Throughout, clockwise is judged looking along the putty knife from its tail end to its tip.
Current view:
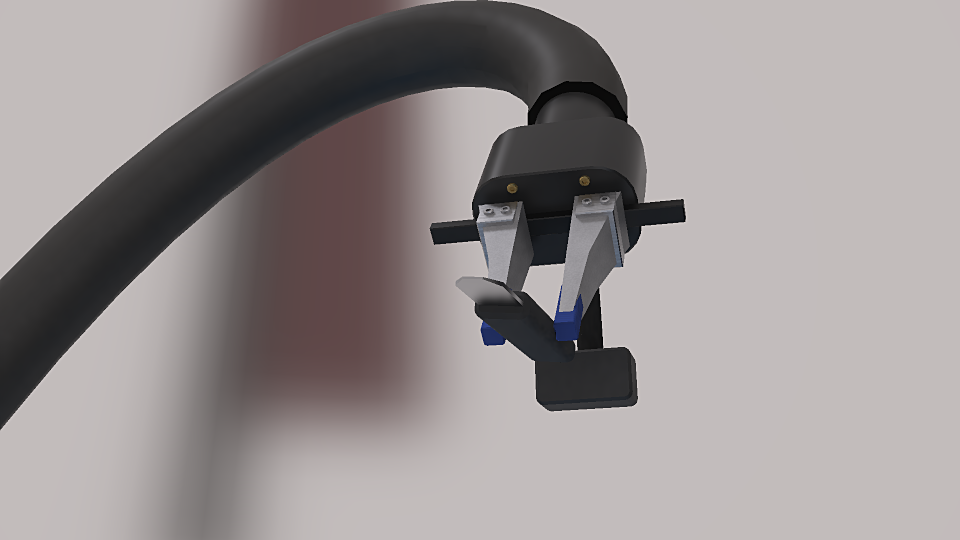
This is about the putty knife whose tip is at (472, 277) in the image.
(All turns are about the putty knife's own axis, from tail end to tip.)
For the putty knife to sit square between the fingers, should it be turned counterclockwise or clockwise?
clockwise
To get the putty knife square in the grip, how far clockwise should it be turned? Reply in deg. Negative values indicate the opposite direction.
5.9
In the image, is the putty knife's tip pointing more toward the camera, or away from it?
toward
